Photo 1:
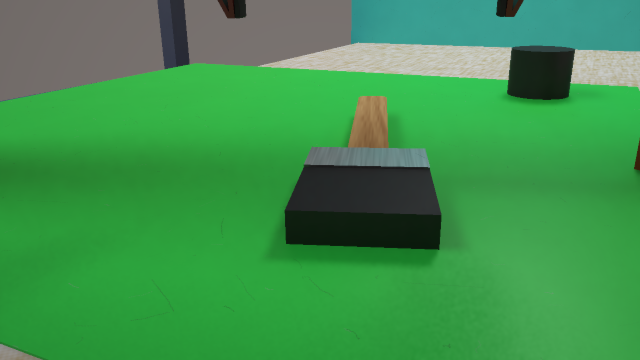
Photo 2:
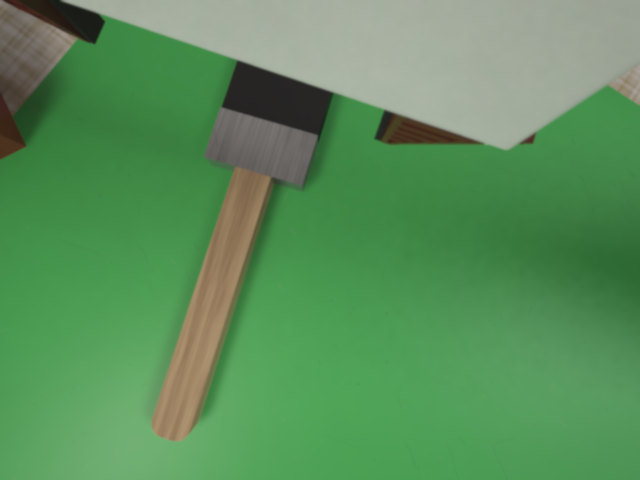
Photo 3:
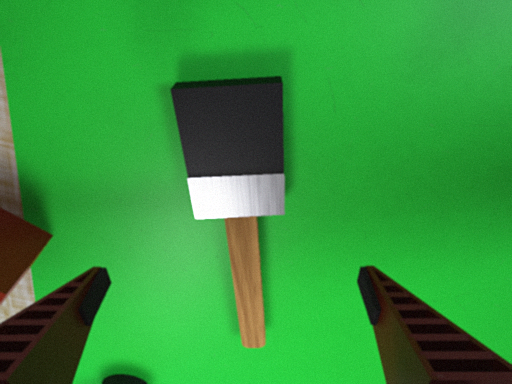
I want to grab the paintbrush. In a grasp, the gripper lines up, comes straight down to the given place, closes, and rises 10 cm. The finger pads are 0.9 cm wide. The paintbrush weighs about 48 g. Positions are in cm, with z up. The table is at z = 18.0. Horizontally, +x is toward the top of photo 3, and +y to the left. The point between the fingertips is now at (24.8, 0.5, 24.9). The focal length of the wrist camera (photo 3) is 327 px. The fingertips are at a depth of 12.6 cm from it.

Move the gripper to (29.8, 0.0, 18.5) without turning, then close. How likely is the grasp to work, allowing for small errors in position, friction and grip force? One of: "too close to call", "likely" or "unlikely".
likely

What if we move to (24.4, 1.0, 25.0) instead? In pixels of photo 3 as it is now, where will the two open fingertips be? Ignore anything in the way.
(98, 283) and (344, 283)

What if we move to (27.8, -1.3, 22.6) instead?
(157, 179) and (401, 177)

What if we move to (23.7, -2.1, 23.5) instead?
(185, 269) and (404, 268)
